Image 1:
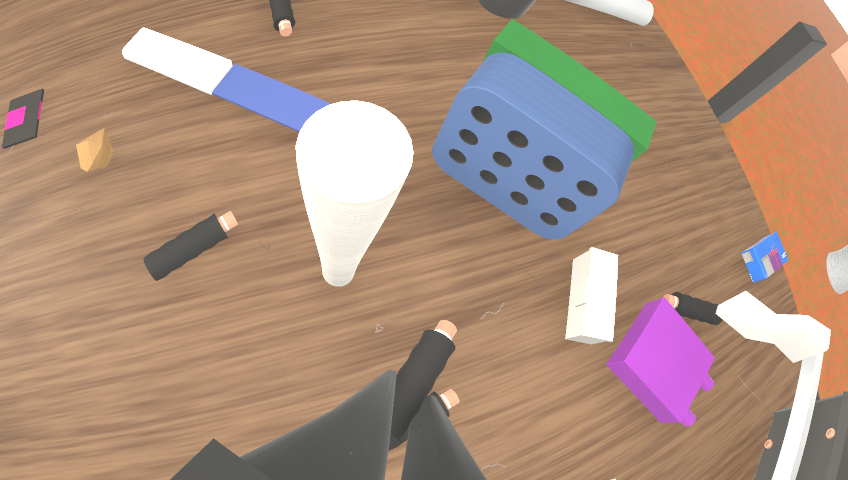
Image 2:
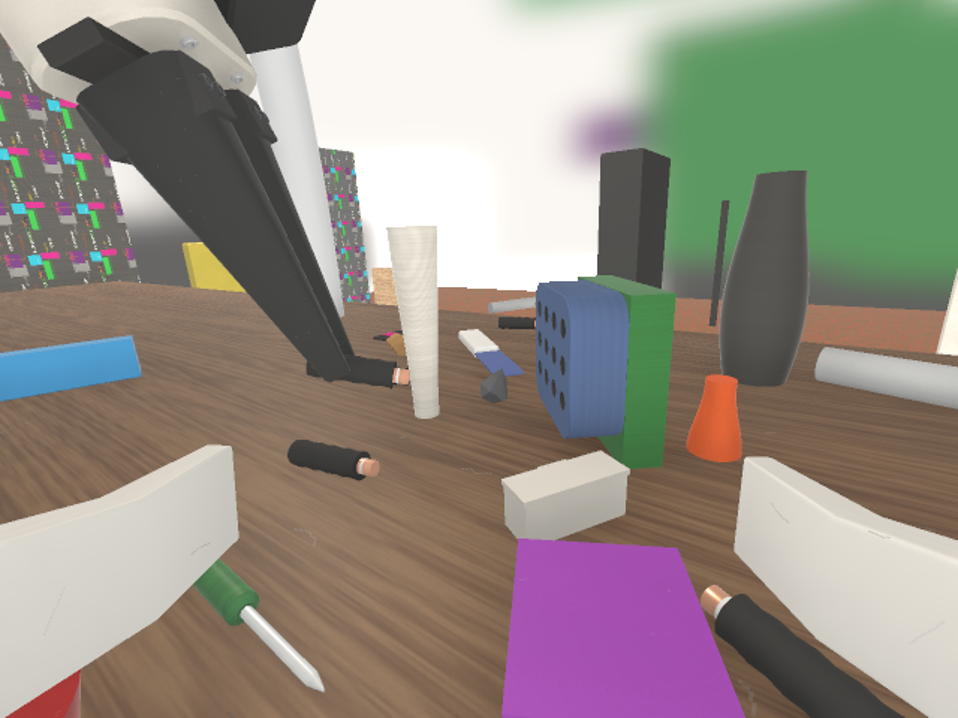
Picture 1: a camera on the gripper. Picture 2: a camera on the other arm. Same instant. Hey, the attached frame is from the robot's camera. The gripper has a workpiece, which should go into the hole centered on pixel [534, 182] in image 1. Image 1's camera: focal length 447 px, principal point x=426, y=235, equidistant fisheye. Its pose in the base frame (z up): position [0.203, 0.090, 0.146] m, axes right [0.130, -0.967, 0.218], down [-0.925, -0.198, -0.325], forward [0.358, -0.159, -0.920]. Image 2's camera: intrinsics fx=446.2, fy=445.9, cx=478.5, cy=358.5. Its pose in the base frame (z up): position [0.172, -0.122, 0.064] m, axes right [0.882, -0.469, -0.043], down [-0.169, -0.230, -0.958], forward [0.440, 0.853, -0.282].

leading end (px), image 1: x=448, y=325
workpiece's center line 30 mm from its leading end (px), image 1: x=402, y=400
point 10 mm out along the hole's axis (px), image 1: x=524, y=201
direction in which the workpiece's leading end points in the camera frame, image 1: [0.48, -0.66, 0.58]
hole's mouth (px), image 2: x=553, y=355
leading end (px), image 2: x=409, y=377
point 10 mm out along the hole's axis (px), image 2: x=531, y=356
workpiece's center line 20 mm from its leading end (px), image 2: x=362, y=370
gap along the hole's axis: 63 mm
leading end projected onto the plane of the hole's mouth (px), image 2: x=553, y=368
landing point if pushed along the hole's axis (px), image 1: x=528, y=188

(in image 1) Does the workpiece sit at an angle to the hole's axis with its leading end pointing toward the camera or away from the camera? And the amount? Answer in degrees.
away, 12°

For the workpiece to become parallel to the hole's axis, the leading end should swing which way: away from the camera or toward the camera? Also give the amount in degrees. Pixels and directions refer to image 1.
toward, 12°

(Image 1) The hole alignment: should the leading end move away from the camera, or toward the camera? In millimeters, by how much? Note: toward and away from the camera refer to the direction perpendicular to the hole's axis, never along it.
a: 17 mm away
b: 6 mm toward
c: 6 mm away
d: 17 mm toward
b

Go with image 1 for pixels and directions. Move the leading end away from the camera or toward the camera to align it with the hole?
toward

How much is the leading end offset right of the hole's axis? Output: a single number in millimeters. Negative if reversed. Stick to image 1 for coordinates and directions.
-1

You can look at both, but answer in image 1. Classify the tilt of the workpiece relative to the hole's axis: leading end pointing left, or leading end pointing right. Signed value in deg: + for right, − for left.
0
